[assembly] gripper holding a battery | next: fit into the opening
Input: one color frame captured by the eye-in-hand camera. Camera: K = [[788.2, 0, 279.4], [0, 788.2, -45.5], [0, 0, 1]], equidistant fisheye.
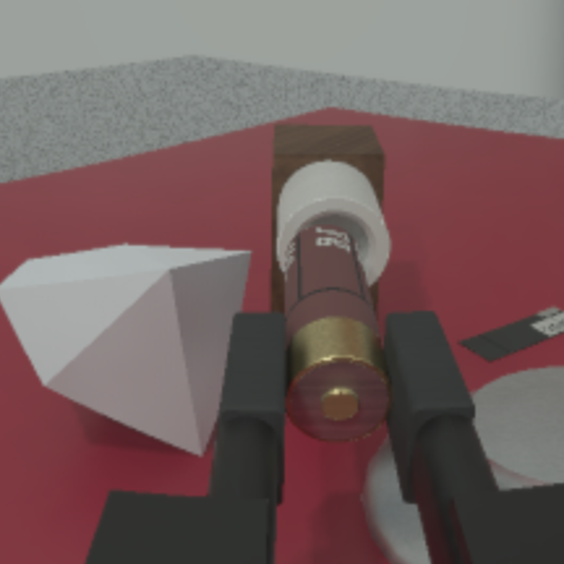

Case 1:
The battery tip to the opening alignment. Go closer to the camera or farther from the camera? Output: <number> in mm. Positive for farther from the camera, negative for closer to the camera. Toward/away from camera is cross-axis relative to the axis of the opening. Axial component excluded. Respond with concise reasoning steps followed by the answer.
Tip at (322, 257), opening at (333, 249)
Gap along the axis ≈ 18.2 mm
Pushed straight in, it lands at (320, 232)
Its miss has a component of 19.3 px closer to the camera
Scale that way ≈ 3.42 px/mm
Offset = 19.3 / 3.42 = 5.6 mm
Answer: +5.6
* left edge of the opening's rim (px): (298, 254)
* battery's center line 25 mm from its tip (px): (328, 302)
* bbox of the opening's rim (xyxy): [298, 217, 369, 281]
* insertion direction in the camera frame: [0.01, -0.01, 1.00]
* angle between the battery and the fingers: 1°
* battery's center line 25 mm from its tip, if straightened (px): (327, 301)
